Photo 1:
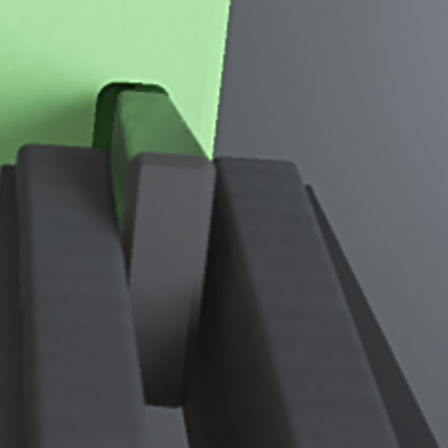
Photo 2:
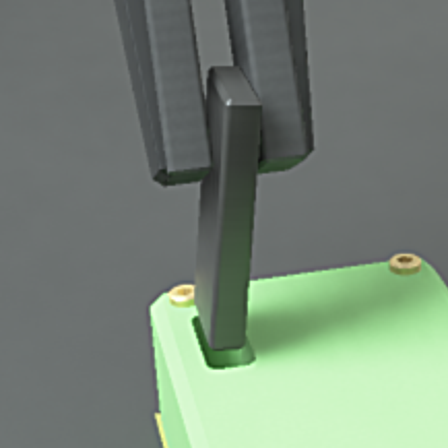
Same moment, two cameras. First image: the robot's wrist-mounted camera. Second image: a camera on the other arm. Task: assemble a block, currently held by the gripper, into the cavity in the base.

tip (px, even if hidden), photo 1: (136, 175)
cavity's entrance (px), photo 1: (126, 175)
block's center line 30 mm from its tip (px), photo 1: (152, 250)
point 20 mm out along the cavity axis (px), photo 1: (165, 223)
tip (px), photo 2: (218, 327)
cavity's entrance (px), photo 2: (222, 339)
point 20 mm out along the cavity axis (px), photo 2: (212, 218)
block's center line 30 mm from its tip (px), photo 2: (230, 140)
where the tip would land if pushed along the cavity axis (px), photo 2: (219, 341)
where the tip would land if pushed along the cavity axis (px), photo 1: (132, 171)
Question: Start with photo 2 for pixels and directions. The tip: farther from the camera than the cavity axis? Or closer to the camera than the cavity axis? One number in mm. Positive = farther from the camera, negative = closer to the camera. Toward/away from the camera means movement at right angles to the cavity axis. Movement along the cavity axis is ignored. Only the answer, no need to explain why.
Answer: -0.5
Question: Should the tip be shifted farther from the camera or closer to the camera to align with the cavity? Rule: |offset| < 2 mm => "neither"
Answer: neither
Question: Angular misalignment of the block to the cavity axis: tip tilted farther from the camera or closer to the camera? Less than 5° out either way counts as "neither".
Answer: neither
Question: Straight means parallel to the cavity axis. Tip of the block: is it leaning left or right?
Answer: Left.
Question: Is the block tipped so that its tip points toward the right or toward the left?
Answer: Its tip points toward the left.
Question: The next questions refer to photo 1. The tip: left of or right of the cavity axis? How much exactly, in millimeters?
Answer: right, 0.6 mm
